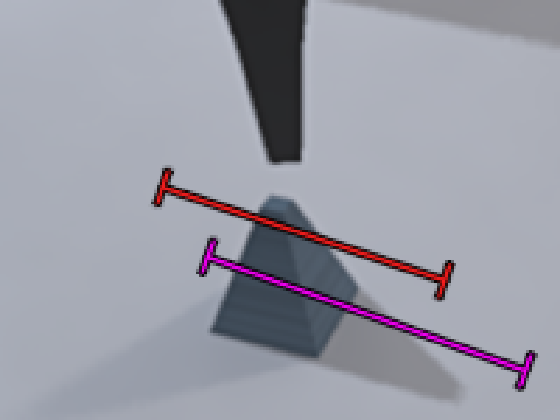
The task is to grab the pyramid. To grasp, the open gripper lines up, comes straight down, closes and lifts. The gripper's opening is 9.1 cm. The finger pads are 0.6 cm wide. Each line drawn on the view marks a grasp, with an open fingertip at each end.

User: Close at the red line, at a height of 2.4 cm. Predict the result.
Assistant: It's held firmly, and lifts cleanly.
